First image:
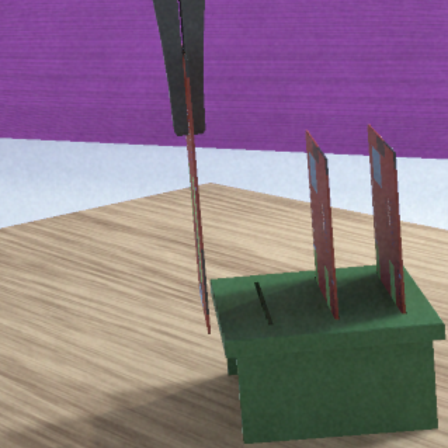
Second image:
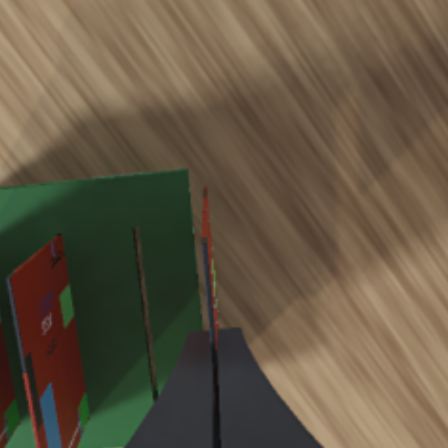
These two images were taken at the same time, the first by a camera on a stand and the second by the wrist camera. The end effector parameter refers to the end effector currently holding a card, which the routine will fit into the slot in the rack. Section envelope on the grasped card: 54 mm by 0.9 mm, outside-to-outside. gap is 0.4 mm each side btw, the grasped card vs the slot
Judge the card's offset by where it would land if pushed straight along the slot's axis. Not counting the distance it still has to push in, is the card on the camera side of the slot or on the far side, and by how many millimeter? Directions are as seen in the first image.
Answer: On the camera side, 10.2 mm.

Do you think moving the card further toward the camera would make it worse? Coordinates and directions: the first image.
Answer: Yes

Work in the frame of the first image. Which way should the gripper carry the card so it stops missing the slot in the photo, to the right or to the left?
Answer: It should carry it to the right.
